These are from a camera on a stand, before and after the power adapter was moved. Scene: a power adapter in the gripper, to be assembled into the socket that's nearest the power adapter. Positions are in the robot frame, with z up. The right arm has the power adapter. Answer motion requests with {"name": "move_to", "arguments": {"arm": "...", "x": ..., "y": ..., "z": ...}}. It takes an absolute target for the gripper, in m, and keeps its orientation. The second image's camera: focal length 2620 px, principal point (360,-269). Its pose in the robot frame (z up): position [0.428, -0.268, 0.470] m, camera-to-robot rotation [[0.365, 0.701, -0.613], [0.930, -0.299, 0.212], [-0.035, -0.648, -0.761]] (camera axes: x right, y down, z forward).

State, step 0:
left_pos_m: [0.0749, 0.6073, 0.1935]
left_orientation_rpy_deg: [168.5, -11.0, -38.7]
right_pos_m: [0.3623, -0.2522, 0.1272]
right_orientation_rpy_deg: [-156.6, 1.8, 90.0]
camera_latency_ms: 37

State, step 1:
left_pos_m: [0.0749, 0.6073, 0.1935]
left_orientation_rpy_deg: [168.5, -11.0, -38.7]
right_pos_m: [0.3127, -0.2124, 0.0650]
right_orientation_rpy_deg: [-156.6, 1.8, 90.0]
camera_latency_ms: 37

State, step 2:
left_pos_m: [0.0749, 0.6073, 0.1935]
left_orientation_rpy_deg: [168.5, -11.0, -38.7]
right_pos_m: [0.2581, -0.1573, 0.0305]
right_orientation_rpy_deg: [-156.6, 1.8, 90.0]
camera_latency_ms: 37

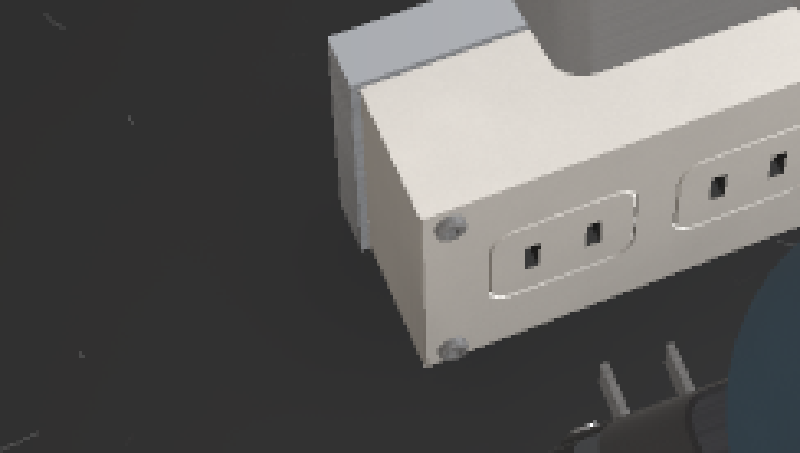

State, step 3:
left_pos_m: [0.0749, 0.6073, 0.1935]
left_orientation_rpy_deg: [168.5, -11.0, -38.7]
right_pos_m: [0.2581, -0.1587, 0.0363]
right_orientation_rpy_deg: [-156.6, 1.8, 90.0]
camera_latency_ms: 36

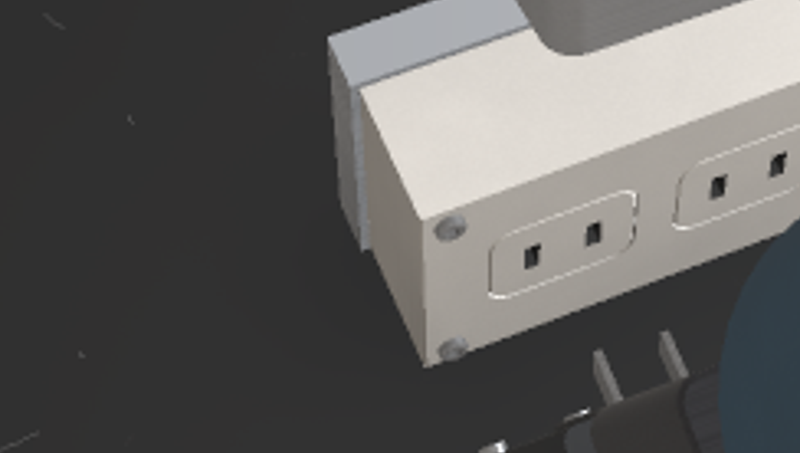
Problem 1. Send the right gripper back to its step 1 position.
{"name": "move_to", "arguments": {"arm": "right", "x": 0.3127, "y": -0.2124, "z": 0.0650}}
